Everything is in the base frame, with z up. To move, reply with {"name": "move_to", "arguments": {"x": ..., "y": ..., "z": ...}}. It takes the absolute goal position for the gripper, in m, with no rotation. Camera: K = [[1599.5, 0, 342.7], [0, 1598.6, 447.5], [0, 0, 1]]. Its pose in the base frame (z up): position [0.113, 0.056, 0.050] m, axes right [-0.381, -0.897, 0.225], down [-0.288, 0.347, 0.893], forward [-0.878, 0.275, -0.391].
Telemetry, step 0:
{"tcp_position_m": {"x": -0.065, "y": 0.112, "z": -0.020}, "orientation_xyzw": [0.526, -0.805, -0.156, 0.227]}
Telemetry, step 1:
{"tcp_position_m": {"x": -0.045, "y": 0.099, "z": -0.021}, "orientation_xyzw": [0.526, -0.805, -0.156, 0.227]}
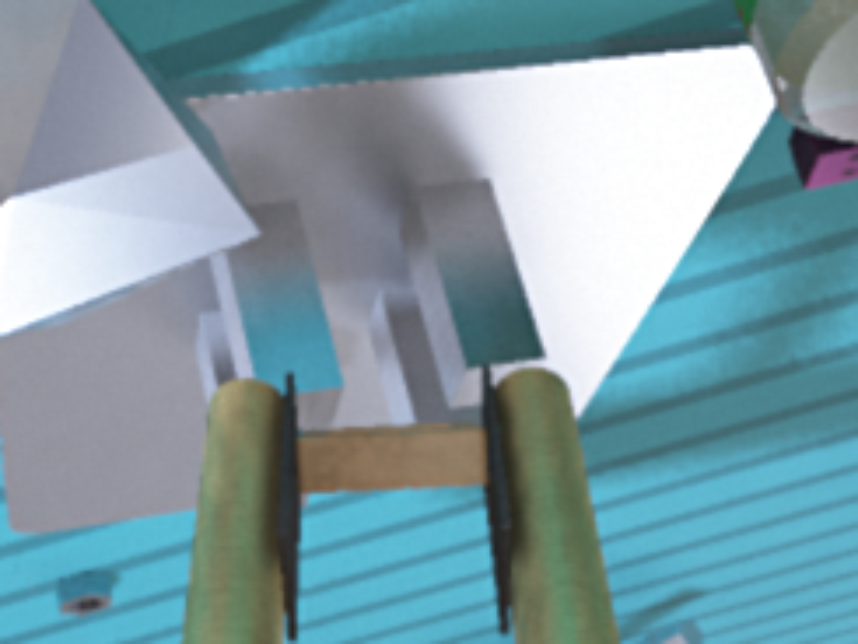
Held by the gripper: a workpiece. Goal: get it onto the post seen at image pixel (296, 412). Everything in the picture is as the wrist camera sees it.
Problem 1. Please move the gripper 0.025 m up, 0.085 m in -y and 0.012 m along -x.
{"name": "move_to", "arguments": {"x": -0.057, "y": 0.014, "z": 0.004}}

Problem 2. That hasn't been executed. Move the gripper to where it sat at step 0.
{"name": "move_to", "arguments": {"x": -0.065, "y": 0.112, "z": -0.020}}

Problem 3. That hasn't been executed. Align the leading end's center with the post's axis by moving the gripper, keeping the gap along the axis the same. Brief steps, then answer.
Now at {"x": -0.045, "y": 0.099, "z": -0.021}
Move by {"x": -0.005, "y": 0.012, "z": 0.000}
x: -0.045 - 0.005 = -0.050
y: 0.099 + 0.012 = 0.111
z: -0.021 + 0.000 = -0.021
So: {"name": "move_to", "arguments": {"x": -0.050, "y": 0.111, "z": -0.021}}
